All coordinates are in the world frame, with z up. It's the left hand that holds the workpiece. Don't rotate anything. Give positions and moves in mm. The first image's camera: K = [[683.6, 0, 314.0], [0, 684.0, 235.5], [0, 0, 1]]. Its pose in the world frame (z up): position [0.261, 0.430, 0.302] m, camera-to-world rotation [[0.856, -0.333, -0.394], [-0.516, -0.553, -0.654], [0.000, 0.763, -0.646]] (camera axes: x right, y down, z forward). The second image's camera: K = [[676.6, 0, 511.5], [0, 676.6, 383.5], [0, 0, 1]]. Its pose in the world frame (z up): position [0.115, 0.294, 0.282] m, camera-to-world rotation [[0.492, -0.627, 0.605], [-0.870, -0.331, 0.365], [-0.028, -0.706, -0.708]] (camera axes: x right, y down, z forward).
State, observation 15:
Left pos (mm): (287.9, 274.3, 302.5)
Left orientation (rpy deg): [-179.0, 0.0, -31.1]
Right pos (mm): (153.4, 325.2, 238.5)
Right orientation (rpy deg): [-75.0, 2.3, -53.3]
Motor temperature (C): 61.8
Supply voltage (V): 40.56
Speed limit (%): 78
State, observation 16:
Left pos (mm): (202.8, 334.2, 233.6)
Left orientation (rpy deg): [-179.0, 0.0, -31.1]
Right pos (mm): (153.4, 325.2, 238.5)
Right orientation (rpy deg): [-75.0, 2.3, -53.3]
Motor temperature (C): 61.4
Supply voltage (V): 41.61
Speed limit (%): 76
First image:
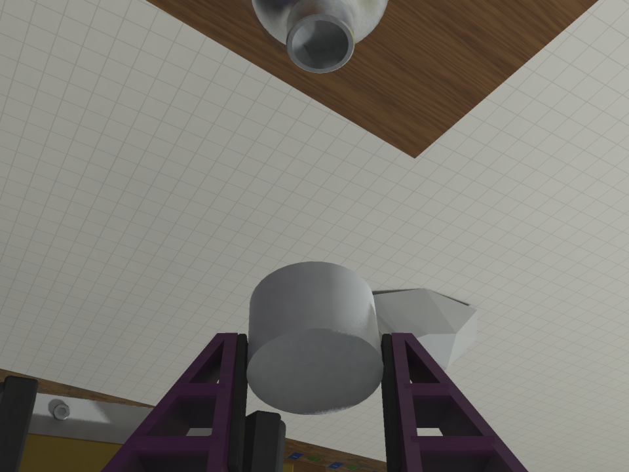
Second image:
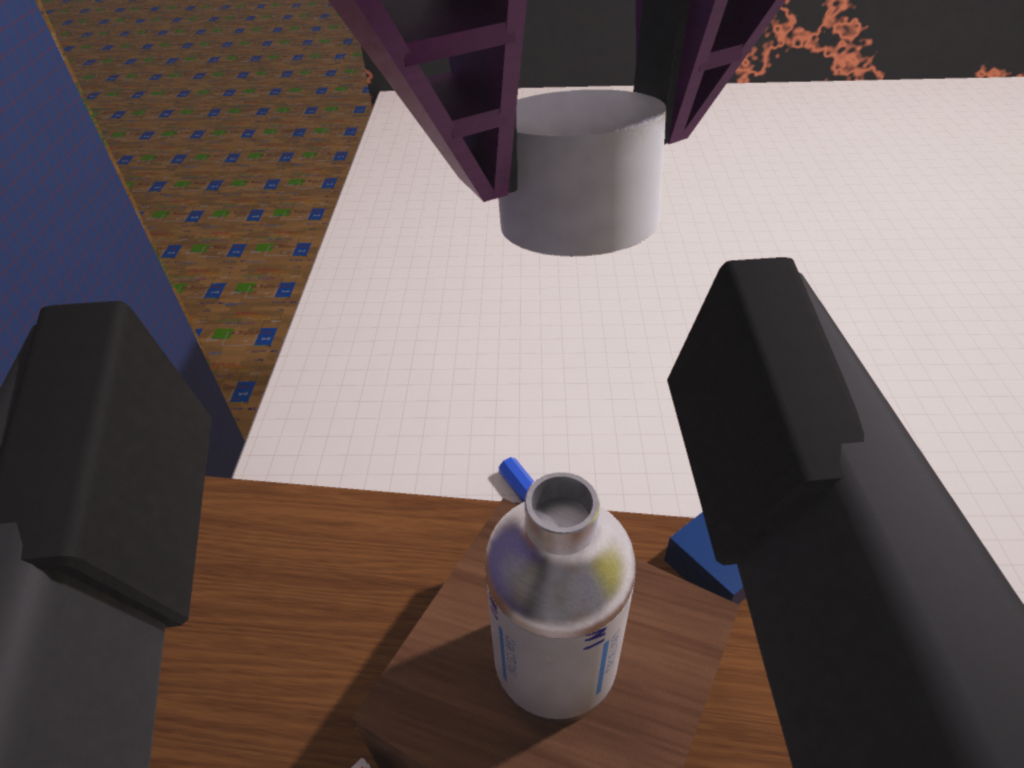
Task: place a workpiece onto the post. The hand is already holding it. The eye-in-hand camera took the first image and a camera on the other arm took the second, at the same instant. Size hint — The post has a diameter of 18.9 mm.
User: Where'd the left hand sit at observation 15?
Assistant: (287.9, 274.3, 302.5)
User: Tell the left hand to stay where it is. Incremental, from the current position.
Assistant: (0.0, 0.0, 0.0)
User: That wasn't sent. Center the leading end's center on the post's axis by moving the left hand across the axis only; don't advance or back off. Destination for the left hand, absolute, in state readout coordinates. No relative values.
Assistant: (207.0, 337.1, 233.6)
